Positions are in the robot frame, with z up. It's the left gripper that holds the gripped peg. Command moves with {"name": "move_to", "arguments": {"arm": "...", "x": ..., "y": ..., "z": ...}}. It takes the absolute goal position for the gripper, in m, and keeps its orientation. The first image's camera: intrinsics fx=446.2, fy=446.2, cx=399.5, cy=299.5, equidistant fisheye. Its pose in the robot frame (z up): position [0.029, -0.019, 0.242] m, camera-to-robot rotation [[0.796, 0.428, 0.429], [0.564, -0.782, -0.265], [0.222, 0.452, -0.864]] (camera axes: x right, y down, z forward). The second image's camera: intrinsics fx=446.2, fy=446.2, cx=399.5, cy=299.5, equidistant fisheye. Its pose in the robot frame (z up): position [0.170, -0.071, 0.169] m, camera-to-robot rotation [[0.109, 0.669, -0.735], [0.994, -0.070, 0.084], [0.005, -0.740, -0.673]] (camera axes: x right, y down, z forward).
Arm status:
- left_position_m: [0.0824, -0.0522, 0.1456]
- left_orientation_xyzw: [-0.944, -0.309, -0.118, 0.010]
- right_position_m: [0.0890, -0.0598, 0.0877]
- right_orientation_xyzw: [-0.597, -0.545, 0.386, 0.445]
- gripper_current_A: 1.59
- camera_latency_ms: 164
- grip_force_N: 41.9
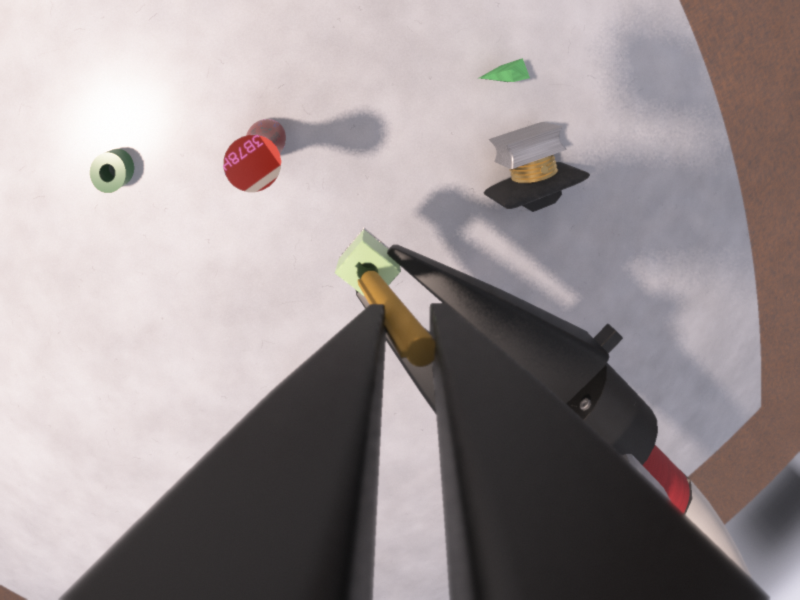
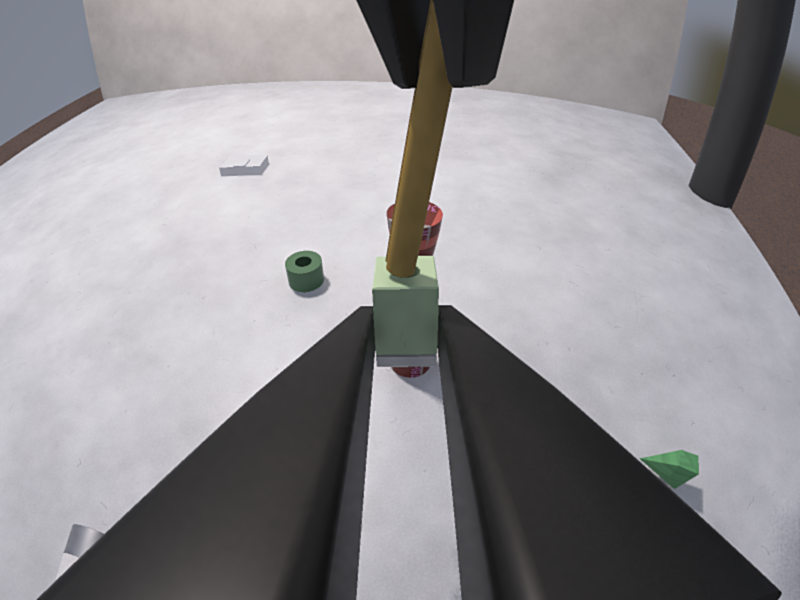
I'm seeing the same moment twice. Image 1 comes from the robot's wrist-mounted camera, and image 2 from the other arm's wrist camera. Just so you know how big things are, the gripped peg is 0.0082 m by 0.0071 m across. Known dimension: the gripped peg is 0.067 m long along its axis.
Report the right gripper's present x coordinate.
0.0890
